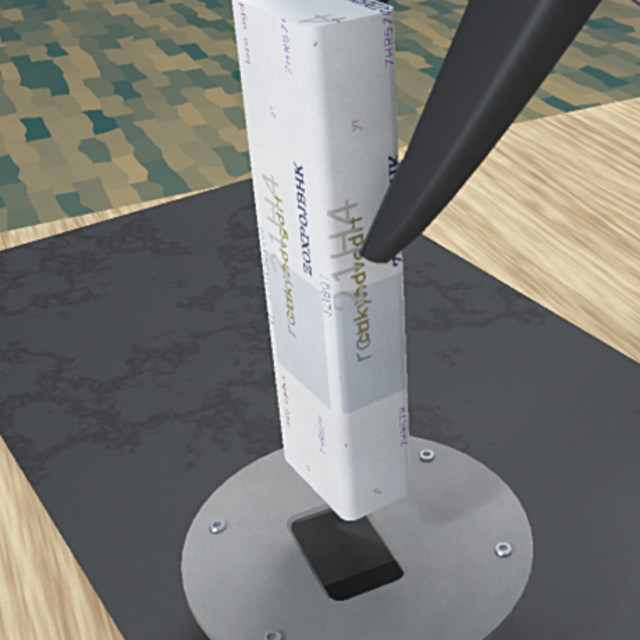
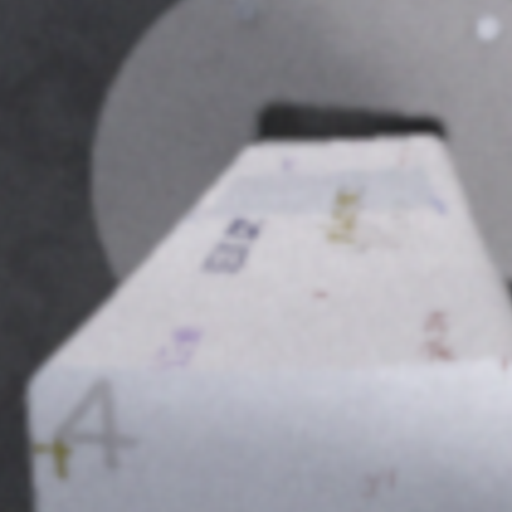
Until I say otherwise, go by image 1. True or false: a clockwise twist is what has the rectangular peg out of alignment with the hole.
False
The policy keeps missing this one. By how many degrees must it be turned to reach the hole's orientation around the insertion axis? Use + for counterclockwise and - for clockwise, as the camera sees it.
-8.9°
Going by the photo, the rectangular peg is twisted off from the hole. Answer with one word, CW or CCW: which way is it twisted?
CCW
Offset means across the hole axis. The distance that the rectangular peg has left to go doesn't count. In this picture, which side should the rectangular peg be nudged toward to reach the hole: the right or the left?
It should be nudged toward the left.
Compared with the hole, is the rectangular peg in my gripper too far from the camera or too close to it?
It's too far from the camera.
